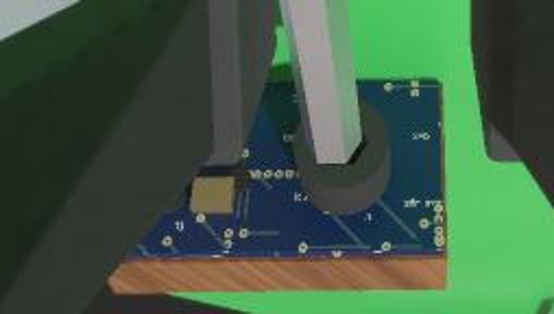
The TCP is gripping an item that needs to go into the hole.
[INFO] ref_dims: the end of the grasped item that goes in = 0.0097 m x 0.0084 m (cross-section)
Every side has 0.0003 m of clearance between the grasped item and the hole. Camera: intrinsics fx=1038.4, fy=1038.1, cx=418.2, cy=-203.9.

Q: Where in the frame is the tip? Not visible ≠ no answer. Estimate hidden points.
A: (333, 141)

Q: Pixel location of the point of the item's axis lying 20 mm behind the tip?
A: (325, 84)

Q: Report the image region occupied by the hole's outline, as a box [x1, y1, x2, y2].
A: [316, 119, 366, 163]

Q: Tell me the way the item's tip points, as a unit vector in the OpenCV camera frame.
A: [0.01, 0.69, 0.73]

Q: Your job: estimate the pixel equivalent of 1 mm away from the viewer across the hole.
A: 4.9

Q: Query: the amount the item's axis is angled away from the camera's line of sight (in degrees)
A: 25°

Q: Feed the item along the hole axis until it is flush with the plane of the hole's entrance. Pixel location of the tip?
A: (341, 193)

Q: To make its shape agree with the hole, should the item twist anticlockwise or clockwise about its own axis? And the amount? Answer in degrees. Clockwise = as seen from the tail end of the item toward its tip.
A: anticlockwise, 1°

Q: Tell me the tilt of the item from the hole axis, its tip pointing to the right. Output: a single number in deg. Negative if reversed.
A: 0

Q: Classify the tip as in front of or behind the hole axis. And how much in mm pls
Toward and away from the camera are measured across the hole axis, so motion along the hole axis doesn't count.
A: in front, 10.3 mm

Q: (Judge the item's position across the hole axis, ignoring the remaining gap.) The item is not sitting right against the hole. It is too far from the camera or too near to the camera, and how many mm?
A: Too near to the camera, by 10.3 mm.
